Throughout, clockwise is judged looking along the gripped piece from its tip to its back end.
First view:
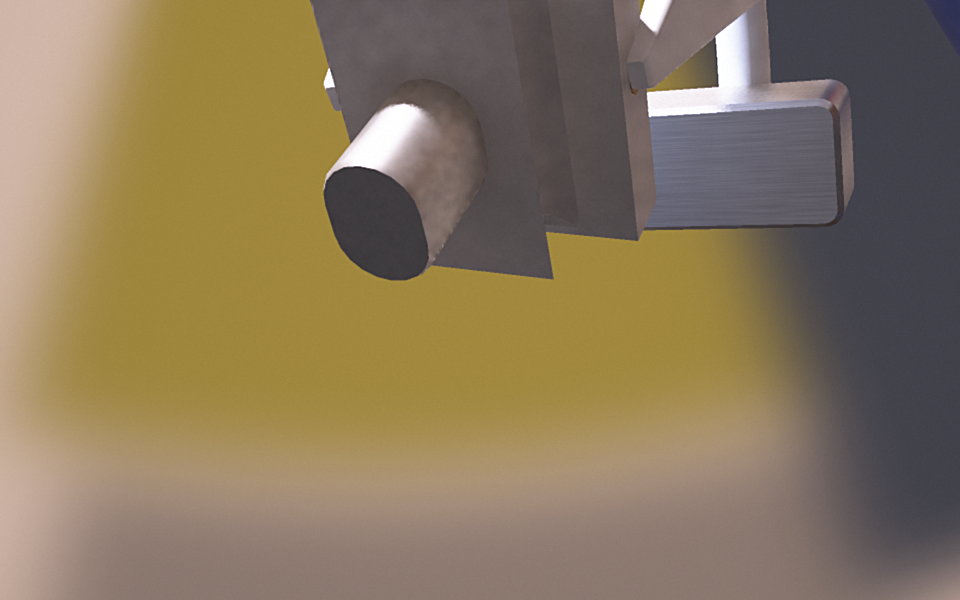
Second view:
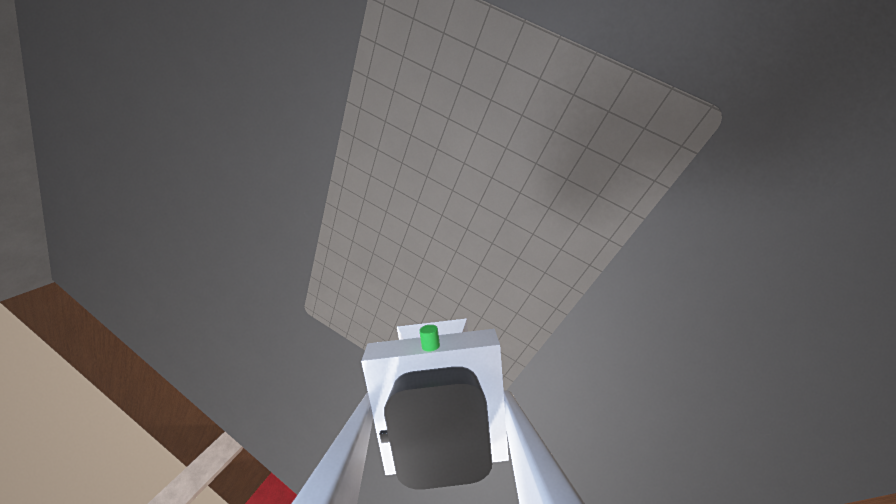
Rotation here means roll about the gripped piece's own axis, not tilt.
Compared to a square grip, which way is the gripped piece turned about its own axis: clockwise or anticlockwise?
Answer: clockwise
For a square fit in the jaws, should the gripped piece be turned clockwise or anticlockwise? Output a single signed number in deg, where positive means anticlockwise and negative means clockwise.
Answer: 7
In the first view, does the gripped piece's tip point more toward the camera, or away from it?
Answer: toward
